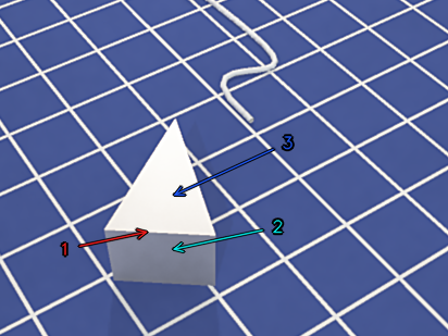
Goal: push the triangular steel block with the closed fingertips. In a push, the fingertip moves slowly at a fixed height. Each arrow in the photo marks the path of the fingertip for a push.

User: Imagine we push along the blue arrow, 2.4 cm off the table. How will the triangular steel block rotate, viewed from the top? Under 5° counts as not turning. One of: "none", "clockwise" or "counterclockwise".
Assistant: counterclockwise

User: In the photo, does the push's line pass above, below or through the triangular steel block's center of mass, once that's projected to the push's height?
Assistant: Above it

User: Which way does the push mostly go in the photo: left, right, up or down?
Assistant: left

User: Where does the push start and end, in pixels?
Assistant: From [273, 149] to [175, 194]
